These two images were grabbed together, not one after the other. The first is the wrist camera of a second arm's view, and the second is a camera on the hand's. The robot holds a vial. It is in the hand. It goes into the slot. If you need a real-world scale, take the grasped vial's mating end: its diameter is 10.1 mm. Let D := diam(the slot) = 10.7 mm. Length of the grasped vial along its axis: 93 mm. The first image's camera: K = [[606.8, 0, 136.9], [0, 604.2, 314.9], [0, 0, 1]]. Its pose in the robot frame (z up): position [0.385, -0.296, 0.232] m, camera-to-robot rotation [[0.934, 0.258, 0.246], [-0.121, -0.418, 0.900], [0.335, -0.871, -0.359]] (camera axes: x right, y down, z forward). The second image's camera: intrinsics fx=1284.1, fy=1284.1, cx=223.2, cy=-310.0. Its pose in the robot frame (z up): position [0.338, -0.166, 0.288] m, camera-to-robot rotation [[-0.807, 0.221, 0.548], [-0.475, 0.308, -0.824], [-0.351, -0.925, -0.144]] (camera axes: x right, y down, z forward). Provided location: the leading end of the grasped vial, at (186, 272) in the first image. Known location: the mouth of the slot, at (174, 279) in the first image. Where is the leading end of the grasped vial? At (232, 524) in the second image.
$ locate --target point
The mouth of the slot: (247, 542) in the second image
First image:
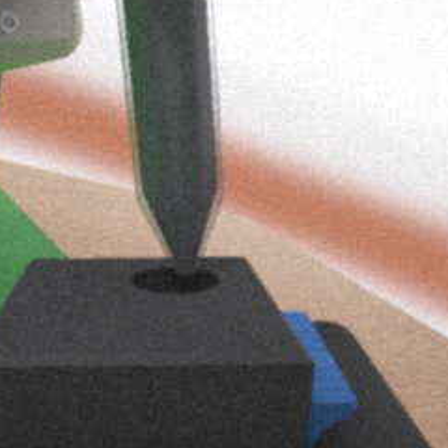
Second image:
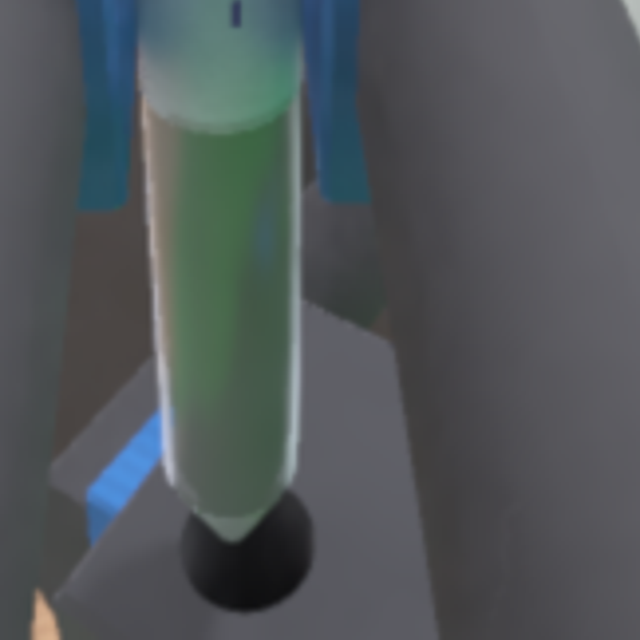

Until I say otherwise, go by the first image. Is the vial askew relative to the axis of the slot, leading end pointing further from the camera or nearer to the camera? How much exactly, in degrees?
0 deg
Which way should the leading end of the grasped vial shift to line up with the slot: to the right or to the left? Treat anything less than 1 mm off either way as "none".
Left
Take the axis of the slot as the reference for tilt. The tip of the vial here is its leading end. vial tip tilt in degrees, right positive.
5
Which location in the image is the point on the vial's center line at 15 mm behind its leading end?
(176, 142)
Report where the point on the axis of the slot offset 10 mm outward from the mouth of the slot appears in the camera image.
(175, 195)
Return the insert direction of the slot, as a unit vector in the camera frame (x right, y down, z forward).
[0.01, 0.94, 0.35]
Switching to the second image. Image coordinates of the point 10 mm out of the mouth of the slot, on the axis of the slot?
(236, 453)
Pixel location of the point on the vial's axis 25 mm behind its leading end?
(226, 305)
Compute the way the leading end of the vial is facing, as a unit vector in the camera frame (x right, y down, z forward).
[0.02, 0.90, 0.44]
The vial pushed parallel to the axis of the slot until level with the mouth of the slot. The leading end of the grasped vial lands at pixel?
(233, 531)
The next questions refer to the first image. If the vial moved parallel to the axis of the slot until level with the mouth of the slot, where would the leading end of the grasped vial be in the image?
(186, 279)
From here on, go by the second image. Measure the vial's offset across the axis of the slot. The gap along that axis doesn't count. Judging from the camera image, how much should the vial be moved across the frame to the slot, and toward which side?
1.0 mm toward the right
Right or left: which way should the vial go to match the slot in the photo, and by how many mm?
Right, 1.0 mm
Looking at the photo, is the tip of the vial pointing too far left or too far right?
It's pointing too far left.
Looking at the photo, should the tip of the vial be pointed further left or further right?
It should be pointed further right.
